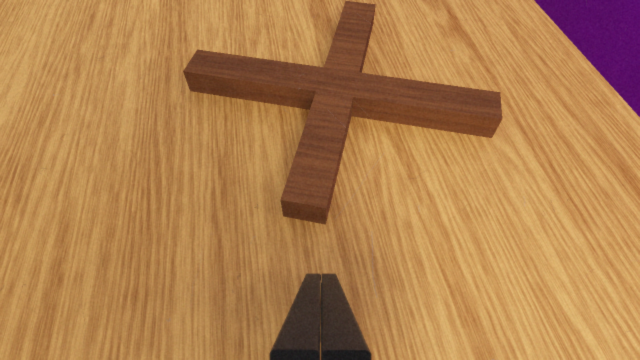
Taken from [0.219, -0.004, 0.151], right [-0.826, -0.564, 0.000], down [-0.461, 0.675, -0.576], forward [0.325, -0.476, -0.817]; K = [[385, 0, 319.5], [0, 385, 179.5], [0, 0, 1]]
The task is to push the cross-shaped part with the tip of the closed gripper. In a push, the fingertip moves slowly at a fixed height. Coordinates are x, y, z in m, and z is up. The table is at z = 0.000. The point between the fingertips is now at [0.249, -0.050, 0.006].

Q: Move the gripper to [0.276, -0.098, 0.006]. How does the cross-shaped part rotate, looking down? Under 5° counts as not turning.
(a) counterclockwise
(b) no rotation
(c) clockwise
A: b

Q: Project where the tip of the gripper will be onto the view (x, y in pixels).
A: [332, 167]

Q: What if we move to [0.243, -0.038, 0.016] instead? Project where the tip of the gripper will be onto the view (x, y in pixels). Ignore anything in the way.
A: [318, 305]
